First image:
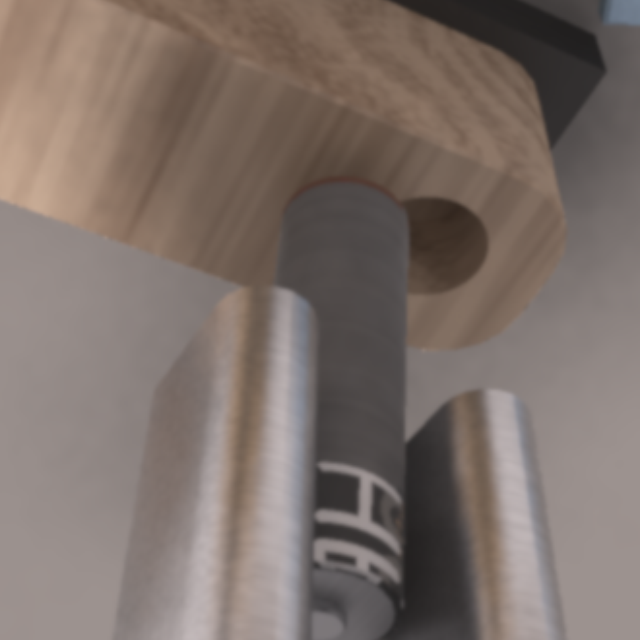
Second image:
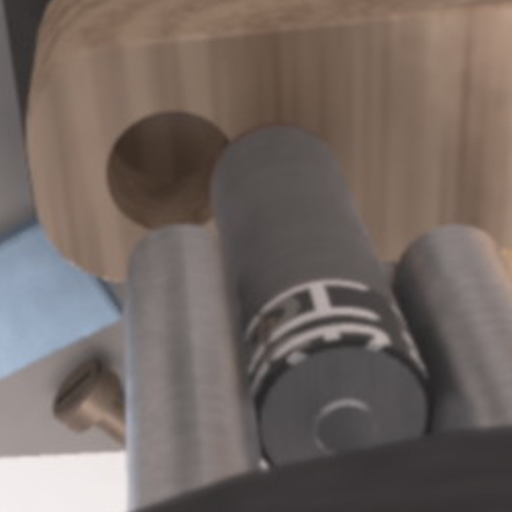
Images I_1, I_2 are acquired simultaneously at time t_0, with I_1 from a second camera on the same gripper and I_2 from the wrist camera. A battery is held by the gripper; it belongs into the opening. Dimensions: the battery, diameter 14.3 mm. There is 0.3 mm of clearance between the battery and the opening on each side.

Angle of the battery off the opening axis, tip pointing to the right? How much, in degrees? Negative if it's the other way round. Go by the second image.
-1
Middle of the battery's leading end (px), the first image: [344, 223]
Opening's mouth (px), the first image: [425, 247]
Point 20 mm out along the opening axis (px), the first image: [435, 365]
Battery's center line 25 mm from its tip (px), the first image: [333, 389]
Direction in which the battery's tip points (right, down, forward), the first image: [0.05, -0.70, 0.71]
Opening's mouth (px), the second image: [172, 173]
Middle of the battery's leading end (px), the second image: [274, 184]
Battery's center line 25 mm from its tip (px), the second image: [302, 282]
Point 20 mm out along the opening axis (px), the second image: [178, 260]
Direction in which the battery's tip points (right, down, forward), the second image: [0.00, -0.53, 0.85]
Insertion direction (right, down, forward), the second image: [0.00, -0.59, 0.80]
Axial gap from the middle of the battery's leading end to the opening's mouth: 2.9 mm
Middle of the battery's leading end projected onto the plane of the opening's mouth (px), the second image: [271, 173]
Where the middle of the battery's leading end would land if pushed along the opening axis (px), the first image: [344, 207]

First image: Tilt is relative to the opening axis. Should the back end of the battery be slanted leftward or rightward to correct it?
It should be slanted rightward.

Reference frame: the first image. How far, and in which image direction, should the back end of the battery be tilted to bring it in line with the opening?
3° to the right

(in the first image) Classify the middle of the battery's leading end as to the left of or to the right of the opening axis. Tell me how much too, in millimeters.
9.2 mm left

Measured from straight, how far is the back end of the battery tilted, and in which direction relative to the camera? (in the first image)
3°, away from the camera

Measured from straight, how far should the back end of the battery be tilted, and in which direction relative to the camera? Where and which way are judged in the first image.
3°, toward the camera
